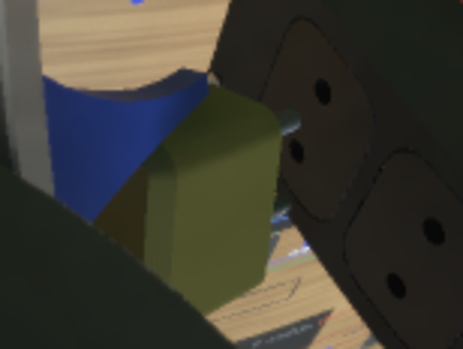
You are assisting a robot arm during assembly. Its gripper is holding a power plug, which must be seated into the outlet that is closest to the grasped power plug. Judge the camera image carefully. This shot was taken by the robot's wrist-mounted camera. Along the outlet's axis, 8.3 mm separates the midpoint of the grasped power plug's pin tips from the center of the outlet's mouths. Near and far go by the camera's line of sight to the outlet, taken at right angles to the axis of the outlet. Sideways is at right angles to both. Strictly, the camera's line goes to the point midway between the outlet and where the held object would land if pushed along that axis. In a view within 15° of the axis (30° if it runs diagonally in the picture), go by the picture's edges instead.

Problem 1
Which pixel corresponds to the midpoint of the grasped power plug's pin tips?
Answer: [287, 161]
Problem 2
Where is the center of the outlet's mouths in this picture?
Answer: [309, 122]
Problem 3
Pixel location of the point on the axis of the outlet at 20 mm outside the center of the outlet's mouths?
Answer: [220, 141]
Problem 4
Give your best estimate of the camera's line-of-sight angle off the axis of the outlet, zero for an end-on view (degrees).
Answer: 59 degrees
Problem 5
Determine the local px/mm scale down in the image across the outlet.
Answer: 4.8
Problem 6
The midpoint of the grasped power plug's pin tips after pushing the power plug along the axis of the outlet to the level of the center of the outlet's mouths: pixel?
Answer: [323, 152]
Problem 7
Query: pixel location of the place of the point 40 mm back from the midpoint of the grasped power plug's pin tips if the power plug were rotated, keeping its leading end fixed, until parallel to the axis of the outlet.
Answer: [87, 199]
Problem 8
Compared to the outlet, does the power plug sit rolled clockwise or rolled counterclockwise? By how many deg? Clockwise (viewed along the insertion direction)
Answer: counterclockwise, 23 degrees
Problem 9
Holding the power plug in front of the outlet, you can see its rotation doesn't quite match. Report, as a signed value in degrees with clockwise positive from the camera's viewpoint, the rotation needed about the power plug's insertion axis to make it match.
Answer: +23 degrees
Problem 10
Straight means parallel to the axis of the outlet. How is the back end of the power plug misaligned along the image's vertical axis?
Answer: Tilted down
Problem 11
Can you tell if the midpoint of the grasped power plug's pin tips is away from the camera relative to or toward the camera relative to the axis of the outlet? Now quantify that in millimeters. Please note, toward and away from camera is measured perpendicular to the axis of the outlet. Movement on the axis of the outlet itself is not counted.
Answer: toward, 1.9 mm
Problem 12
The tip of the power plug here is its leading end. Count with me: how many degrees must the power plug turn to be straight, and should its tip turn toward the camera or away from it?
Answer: 20 degrees, toward the camera.
